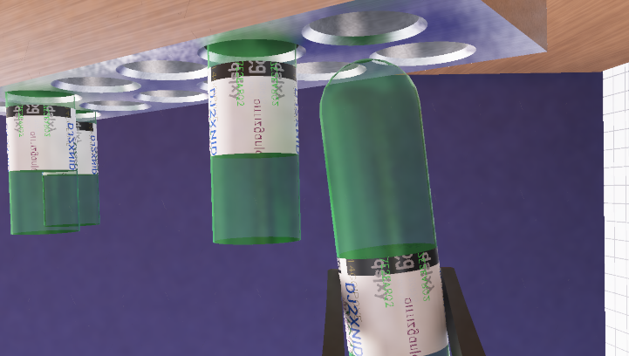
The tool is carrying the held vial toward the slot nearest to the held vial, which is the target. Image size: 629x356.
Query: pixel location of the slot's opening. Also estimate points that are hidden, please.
[363, 30]
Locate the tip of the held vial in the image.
[363, 60]
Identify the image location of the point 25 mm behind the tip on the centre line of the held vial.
[375, 158]
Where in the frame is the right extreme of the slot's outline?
[418, 26]
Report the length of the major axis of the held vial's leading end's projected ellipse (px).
20
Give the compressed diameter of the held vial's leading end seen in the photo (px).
4
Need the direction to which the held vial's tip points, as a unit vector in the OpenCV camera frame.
[-0.13, -0.99, -0.03]
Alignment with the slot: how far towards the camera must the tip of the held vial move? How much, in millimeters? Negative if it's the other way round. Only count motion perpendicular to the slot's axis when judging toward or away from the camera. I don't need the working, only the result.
2.5
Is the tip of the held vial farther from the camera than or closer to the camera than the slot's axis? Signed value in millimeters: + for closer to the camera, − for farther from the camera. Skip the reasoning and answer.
-2.5
